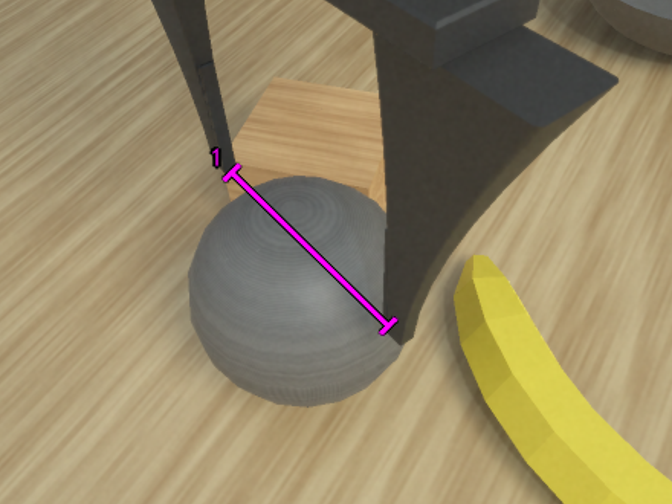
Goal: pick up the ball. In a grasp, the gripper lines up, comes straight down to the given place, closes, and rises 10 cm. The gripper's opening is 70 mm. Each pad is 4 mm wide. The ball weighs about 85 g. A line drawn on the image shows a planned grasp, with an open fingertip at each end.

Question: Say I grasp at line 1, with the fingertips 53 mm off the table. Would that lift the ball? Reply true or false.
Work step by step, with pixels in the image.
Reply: Open fingertips: (231, 172) and (388, 326)
Way in: clear.
The fingers overlap it by 12 mm from their tips.
They meet a corner or a slope.
That's too steep for friction to hold.
Answer: false
